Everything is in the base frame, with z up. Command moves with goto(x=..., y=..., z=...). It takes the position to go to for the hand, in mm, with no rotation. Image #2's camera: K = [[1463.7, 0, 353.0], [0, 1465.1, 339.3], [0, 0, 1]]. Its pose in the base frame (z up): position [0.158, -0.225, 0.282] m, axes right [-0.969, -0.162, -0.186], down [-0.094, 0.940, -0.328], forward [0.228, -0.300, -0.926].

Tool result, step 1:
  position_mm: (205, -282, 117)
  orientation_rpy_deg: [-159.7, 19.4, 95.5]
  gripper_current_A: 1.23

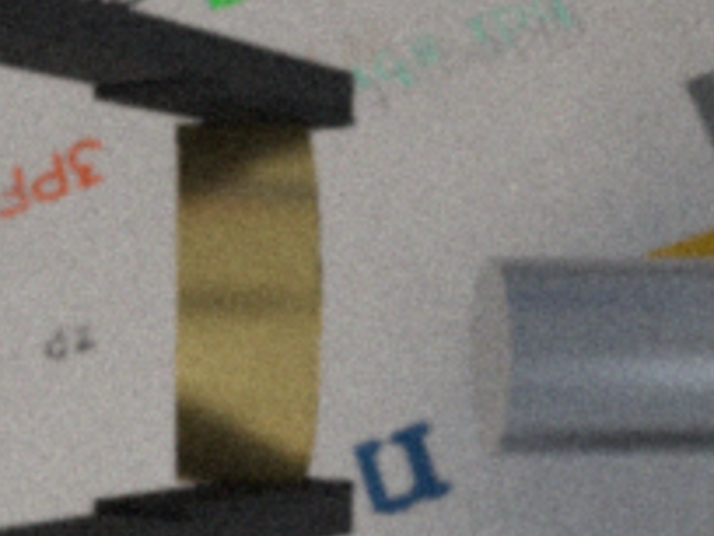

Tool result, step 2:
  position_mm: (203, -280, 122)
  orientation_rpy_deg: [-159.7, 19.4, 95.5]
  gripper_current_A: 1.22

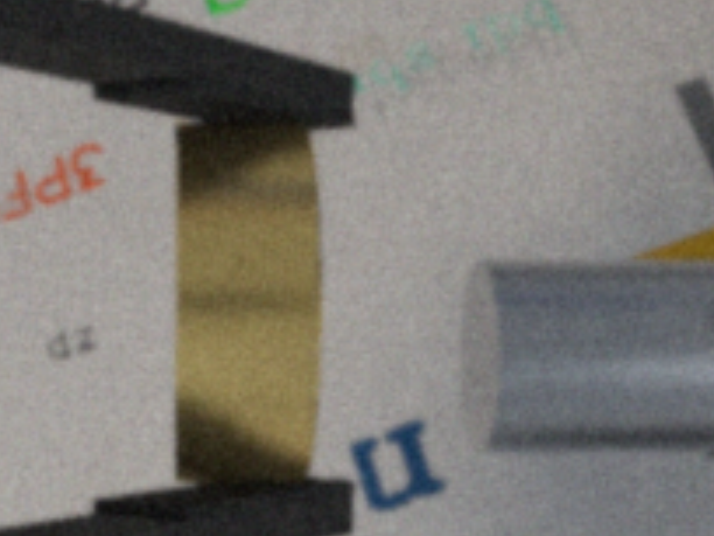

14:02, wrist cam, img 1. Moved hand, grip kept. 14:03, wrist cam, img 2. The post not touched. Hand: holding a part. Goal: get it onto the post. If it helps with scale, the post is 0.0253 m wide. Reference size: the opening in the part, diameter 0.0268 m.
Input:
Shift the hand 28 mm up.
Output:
goto(x=203, y=-280, z=150)
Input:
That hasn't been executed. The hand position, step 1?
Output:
(205, -282, 117)
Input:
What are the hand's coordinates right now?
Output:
(203, -280, 122)
